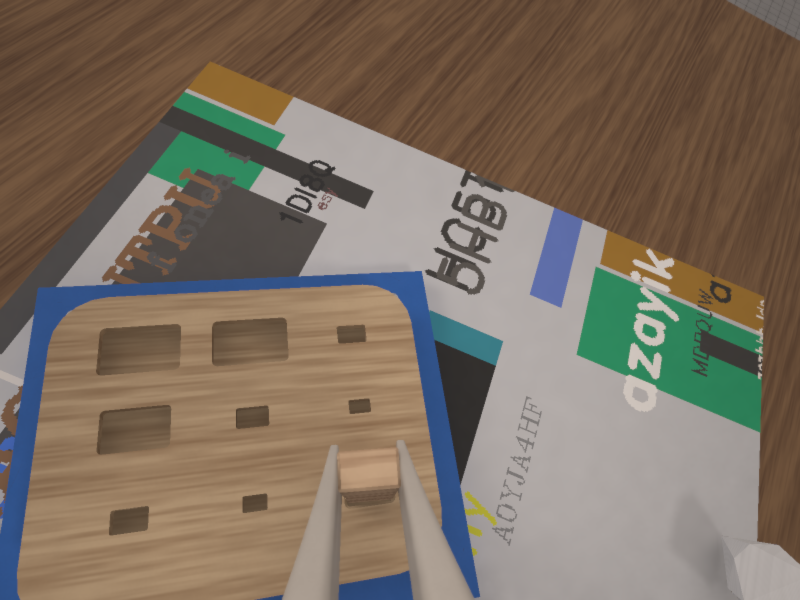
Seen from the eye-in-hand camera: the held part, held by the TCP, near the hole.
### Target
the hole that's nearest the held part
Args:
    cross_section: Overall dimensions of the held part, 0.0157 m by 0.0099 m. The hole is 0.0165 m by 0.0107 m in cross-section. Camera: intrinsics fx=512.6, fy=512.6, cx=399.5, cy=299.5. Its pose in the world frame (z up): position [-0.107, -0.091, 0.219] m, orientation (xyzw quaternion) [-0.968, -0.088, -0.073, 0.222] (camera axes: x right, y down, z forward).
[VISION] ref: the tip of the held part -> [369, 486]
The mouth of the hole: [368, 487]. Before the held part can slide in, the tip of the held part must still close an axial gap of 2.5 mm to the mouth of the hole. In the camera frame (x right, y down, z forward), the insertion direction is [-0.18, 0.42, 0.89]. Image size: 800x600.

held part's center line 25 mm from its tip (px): [369, 480]
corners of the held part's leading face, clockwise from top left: [349, 475], [388, 472], [390, 497], [350, 500]
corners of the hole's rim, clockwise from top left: [344, 474], [389, 468], [393, 500], [347, 506]
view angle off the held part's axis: 4°
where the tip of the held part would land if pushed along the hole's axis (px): [368, 487]
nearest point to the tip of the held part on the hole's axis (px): [369, 486]
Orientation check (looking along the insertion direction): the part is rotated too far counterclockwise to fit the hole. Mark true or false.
False
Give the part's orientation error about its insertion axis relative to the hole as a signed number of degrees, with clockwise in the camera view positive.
4°
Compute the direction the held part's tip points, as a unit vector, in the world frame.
[0.13, 0.04, -0.99]
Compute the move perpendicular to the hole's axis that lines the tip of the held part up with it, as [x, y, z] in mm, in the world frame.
[0.0, -0.1, 0.0]
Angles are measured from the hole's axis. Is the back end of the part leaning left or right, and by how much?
Left, 8°
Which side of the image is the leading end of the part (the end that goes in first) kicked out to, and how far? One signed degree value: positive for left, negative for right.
-8°
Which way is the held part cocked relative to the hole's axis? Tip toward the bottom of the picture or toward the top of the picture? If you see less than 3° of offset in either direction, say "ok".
ok
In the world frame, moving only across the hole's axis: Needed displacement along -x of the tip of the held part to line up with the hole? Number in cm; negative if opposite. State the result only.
0.00
